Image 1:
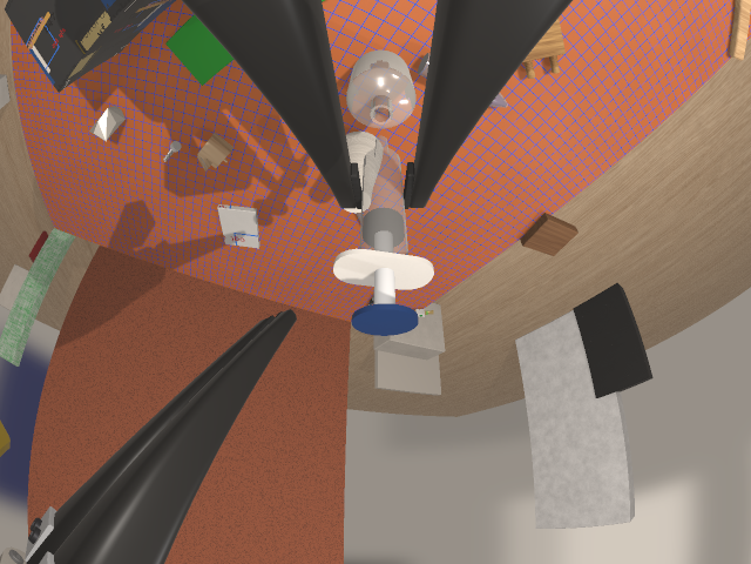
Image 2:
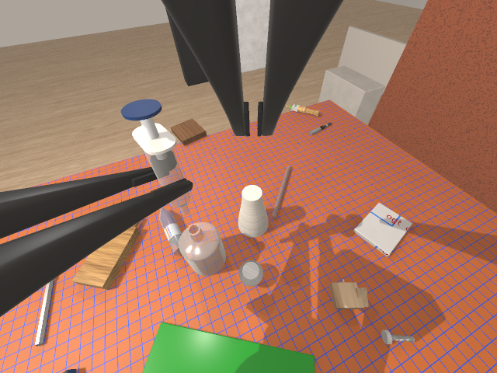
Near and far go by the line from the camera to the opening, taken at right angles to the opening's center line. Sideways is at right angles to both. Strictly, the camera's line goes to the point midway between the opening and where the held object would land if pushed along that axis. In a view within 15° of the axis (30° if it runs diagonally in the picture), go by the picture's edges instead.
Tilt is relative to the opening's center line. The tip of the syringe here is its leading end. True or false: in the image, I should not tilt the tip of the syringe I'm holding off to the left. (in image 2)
True
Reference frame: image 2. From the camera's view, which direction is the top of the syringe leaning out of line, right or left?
Right
